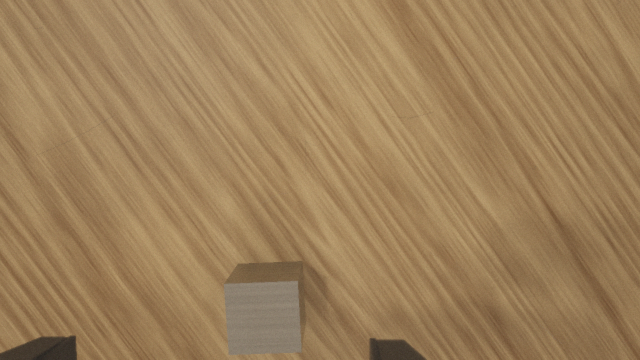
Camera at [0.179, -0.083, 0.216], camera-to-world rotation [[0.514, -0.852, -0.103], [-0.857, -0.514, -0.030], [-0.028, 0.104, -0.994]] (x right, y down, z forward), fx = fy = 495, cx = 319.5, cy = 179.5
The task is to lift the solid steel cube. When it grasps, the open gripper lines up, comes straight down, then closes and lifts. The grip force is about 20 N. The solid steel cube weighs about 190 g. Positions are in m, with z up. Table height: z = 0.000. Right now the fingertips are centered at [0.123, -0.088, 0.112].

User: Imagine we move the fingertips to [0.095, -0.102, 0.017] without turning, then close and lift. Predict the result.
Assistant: It's held firmly, and lifts cleanly.

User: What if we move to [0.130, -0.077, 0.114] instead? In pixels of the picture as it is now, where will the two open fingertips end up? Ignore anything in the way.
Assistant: [44, 310] and [343, 312]
